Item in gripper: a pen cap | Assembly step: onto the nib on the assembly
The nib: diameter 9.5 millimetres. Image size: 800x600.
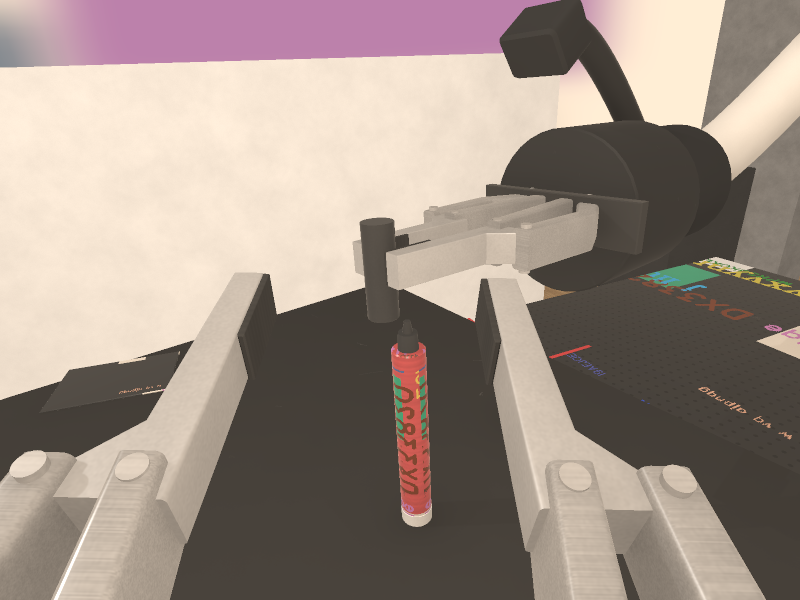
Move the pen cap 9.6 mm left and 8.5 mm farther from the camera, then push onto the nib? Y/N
No. That move goes the wrong way. Shift the pen cap 9.6 mm right and 8.5 mm farther from the camera. Then guide it straight on.
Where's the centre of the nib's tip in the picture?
(406, 320)
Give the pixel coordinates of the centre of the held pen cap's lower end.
(383, 316)
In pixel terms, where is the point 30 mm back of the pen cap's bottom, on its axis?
(378, 245)
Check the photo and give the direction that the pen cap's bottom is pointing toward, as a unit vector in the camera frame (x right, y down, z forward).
[0.06, 0.93, 0.37]
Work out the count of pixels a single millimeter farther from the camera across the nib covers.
1.0
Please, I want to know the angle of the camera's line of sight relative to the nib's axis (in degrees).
64 deg
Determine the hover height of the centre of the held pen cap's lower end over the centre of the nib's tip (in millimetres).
6.7 mm
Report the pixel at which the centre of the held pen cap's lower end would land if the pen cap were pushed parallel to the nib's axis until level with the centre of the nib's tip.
(384, 331)
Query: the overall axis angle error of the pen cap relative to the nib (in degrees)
2 deg
